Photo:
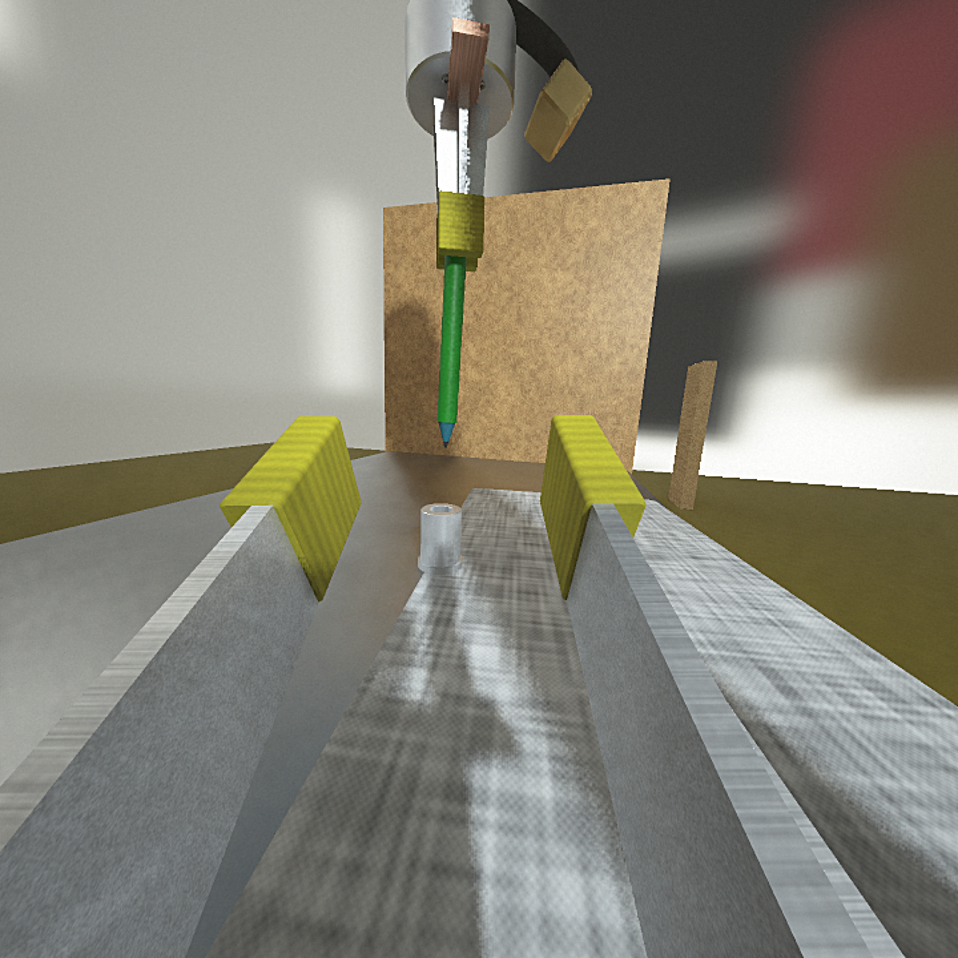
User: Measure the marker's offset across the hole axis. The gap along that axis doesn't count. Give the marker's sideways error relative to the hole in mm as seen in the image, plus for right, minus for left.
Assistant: +1.8 mm

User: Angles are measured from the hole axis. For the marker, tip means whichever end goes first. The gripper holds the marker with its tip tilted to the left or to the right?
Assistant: The tip is tilted to the left.

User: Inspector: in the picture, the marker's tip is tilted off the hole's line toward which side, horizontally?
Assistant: Left

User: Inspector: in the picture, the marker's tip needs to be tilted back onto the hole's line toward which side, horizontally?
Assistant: Right
